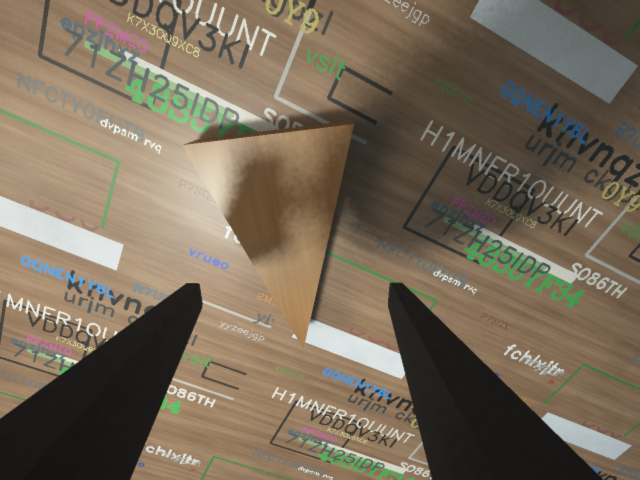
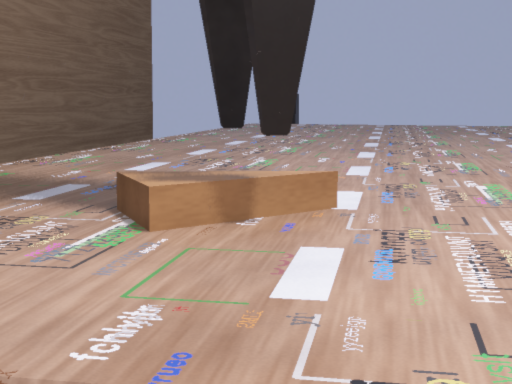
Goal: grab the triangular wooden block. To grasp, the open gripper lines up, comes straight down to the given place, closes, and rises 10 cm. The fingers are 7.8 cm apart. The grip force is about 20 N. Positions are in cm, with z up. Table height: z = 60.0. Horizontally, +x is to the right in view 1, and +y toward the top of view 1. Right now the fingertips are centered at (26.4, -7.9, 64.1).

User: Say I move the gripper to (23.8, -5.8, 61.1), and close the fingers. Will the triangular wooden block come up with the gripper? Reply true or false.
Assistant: false

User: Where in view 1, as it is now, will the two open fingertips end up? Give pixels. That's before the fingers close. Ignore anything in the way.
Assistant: (158, 221) and (324, 221)
